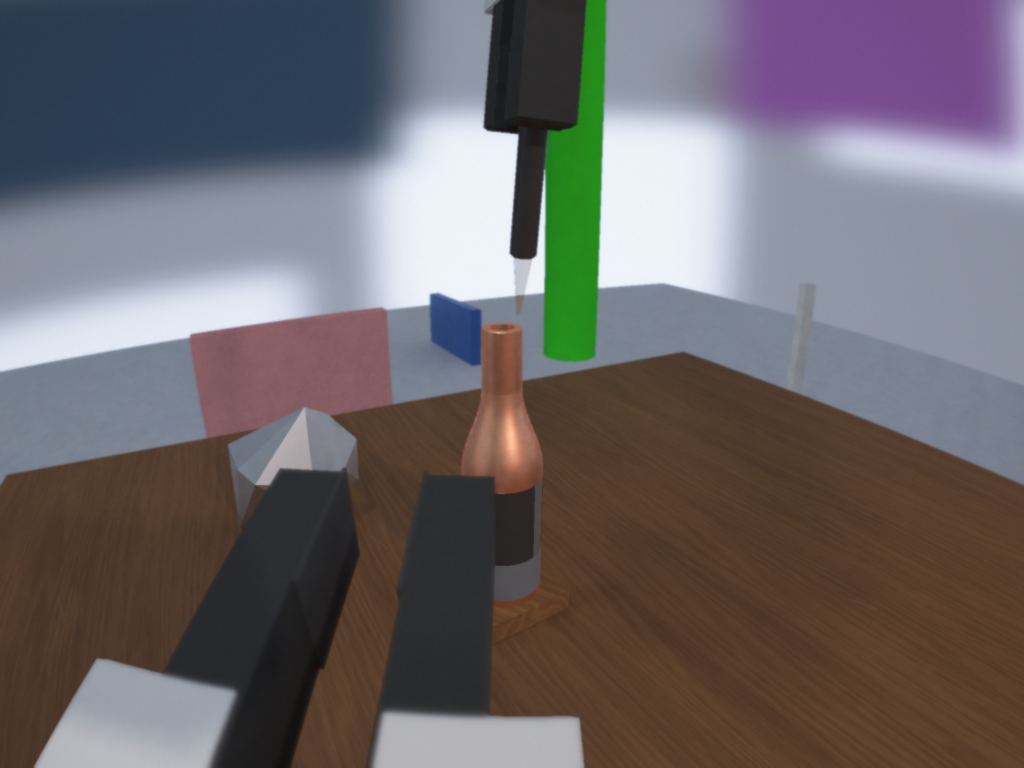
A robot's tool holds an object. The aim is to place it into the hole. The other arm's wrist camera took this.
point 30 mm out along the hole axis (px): (501, 253)
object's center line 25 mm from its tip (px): (522, 256)
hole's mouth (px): (501, 327)
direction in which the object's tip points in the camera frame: [-0.07, 0.88, 0.47]
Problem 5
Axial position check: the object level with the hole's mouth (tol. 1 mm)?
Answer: no
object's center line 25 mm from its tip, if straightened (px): (518, 254)
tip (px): (518, 314)
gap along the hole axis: 4 mm
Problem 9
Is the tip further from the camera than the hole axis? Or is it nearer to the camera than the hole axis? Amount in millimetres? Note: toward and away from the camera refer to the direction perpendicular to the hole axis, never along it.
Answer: 6 mm further
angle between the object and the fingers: 11°
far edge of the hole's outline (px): (501, 324)
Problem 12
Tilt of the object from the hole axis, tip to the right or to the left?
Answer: left
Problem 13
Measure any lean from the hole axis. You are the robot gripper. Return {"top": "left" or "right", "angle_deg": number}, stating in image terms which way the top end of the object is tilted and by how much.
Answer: {"top": "right", "angle_deg": 4}
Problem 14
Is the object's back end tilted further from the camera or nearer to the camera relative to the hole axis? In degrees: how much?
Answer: 9° nearer
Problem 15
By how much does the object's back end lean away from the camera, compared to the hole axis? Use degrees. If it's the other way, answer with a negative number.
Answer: -9
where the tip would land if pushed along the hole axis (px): (518, 323)
